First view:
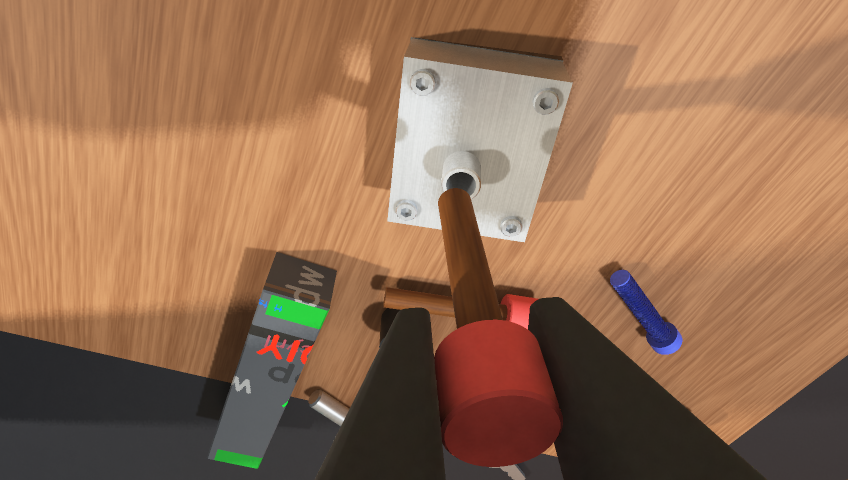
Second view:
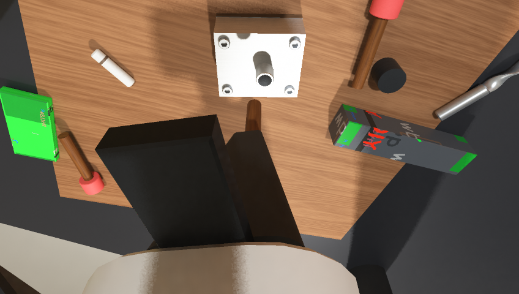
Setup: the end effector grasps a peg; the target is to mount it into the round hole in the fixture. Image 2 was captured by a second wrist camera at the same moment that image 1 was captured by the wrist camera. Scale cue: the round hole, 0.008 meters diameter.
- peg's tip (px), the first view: (454, 202)
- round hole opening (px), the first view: (461, 185)
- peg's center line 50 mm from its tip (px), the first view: (490, 374)
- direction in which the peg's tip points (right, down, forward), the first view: [-0.05, -0.56, 0.83]
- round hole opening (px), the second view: (264, 80)
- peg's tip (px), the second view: (254, 105)
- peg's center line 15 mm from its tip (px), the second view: (253, 121)
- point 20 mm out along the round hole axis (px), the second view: (265, 103)
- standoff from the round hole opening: 19.6 mm
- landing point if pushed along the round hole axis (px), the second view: (254, 83)
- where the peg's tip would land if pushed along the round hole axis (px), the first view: (457, 164)
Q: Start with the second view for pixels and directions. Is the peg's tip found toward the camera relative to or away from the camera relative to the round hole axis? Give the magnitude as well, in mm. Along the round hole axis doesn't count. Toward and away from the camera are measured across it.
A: away, 1.8 mm
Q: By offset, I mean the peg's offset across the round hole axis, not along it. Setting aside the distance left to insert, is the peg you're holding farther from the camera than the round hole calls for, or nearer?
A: Farther
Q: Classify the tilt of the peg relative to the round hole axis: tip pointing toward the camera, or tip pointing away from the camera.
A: away
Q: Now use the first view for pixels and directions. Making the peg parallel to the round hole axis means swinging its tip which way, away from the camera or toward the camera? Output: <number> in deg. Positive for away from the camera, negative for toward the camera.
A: -1
